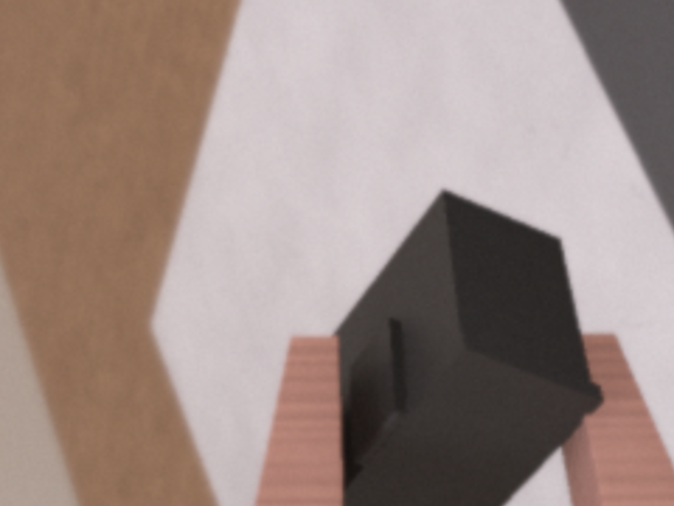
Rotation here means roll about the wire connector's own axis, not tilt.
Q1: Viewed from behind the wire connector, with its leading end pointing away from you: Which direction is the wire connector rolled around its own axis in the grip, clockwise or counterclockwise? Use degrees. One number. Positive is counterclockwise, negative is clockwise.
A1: -28

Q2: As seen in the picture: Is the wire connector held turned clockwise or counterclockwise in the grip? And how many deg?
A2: 28° clockwise
